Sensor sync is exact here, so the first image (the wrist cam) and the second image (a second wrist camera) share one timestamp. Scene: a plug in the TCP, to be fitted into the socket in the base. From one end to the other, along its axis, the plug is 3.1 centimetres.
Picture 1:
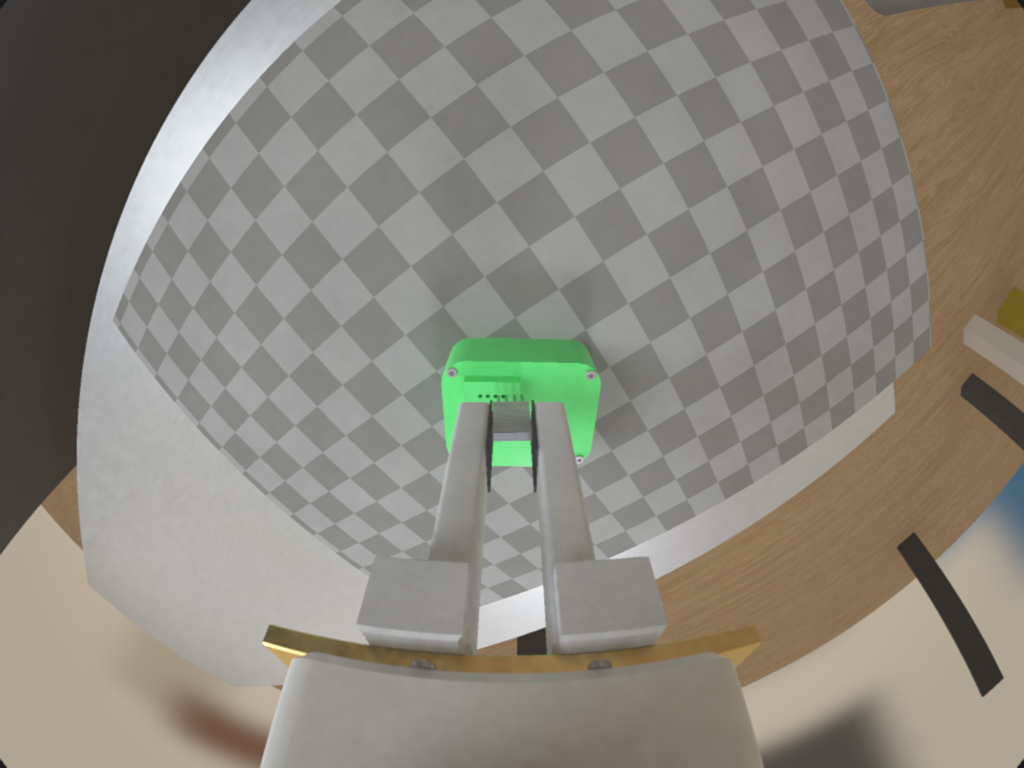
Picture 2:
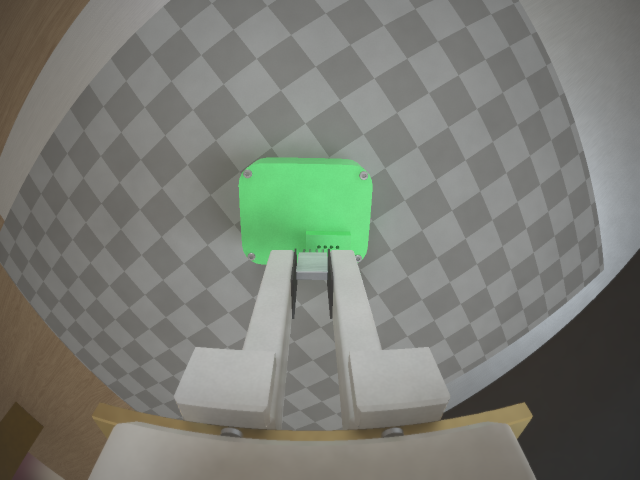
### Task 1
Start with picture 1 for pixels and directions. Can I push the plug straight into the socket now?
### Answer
Not yet. Shift the plug 8.3 mm left and 1.6 mm to the far side. Then guide it straight in.
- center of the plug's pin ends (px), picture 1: (510, 395)
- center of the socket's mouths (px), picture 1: (491, 396)
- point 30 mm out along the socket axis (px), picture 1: (488, 435)
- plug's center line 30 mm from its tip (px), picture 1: (512, 435)
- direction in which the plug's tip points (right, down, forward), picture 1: [-0.03, -0.48, 0.88]
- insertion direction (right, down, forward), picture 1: [0.00, -0.48, 0.88]
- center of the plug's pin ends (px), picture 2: (313, 250)
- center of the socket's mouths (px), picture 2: (328, 247)
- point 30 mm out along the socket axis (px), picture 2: (331, 271)
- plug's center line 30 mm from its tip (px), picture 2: (311, 275)
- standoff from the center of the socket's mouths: 1.3 mm
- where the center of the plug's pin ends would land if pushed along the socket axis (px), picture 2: (313, 249)
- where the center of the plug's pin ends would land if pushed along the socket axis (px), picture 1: (510, 394)
